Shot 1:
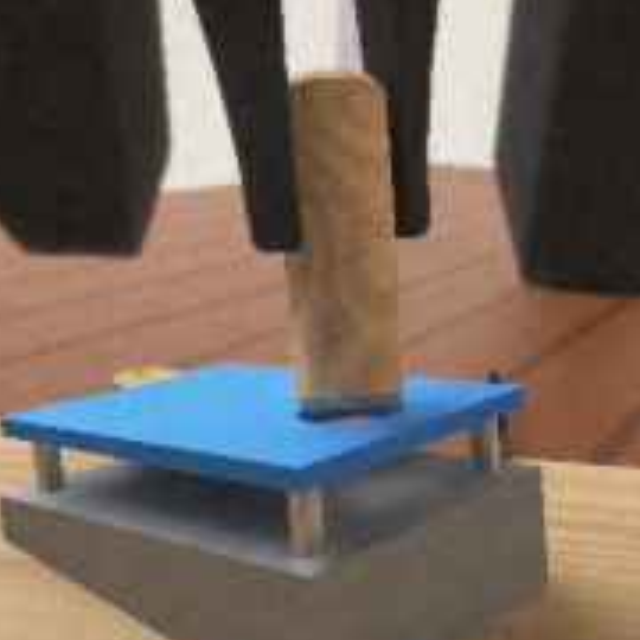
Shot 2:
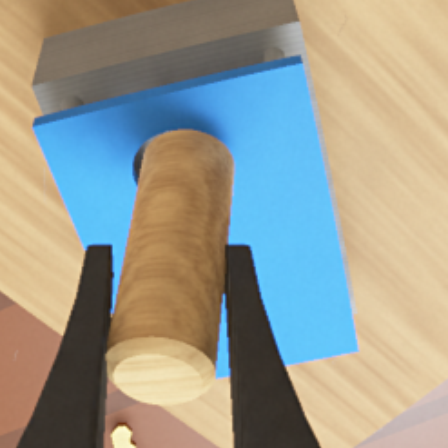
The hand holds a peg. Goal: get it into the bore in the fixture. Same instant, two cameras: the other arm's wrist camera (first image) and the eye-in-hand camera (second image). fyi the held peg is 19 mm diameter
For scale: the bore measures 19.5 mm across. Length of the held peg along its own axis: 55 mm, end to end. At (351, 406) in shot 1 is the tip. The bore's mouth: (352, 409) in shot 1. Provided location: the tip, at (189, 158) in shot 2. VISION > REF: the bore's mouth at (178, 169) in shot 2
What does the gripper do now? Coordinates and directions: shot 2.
Swing the peg's rear end 7° right and 8° toward the camera, pivoting on its tip. Shift the peg 2.4 mm left and 3.7 mm away from the camera. Then push it straight in.
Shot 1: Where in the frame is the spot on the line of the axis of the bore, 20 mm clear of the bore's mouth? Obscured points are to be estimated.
(341, 295)
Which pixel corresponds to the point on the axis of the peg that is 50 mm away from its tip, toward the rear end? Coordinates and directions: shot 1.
(330, 112)
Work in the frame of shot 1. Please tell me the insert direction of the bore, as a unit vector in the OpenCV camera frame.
[0.08, 0.98, 0.17]
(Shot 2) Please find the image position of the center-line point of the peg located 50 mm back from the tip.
(161, 355)
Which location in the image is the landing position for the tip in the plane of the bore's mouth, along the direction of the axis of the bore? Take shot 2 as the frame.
(189, 154)
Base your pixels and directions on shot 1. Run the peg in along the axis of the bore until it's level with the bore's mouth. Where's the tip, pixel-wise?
(351, 415)
